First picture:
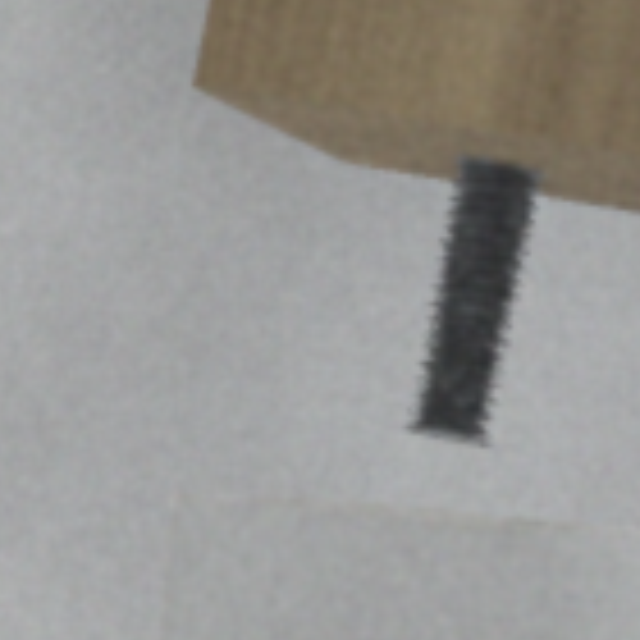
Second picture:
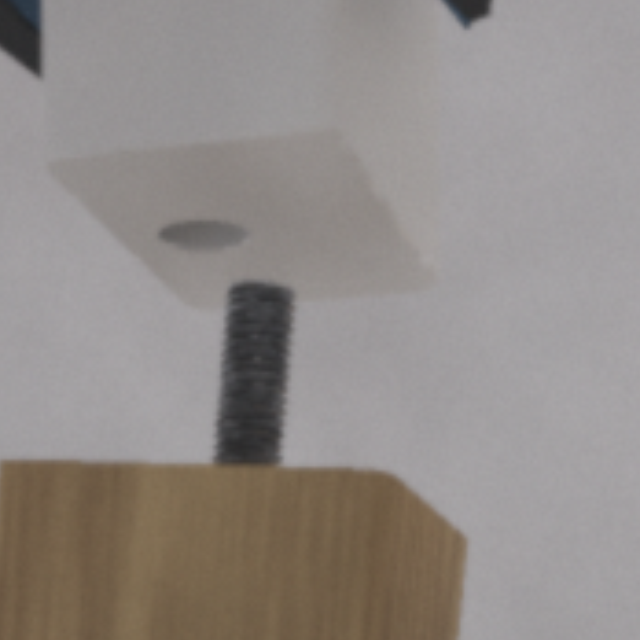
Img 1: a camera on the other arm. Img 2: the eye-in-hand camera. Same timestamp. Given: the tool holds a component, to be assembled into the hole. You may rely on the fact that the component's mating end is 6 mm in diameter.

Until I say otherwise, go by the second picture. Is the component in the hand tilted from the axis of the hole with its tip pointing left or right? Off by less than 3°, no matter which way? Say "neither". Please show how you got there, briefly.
Tip at (262, 288)
20 mm back along its center line: (241, 530)
If it were straight, that would be at (260, 528)
The difference has a component of 19.1 px left
At about 12.28 px/mm, that's 19.1 / 12.28 = 1.6 mm
Its rear end leans asin(1.6 / 20) = 5° that way, so its tip points right
=> right
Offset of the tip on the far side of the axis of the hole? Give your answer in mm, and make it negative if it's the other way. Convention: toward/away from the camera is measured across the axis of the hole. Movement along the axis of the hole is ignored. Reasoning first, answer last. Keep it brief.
The second picture: tip at (262, 288), hole at (204, 236)
The first picture: tip at (447, 439), hole at (511, 521)
Let g be the gap along the axis, d the offset away from the second picture's camera, and s the offset to the right in the second picture
s ≈ 4.8 mm
In the second picture it looks 4.1 mm out along the axis: 0.94 g + 0.33 d = 4.1
In the first picture it looks -4.6 mm across the axis (right is positive): 0.53 d - 0.85 s = -4.6
Solving: g = 4.7 mm, d = -1.0 mm
=> -1.0
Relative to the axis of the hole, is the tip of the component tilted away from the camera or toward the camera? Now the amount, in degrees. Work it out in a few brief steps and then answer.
Tip at (262, 288)
20 mm back along its center line: (241, 530)
If it were straight, that would be at (260, 528)
The difference has a component of 3.2 px away from the camera
At about 2.68 px/mm, that's 3.2 / 2.68 = 1.2 mm
Its rear end leans asin(1.2 / 20) = 3° that way, so its tip points toward the camera
=> 3° toward
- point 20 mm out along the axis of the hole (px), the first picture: (542, 203)
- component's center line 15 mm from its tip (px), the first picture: (493, 206)
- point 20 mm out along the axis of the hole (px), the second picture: (202, 473)
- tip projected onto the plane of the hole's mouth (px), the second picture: (262, 232)
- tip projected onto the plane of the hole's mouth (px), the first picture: (440, 514)
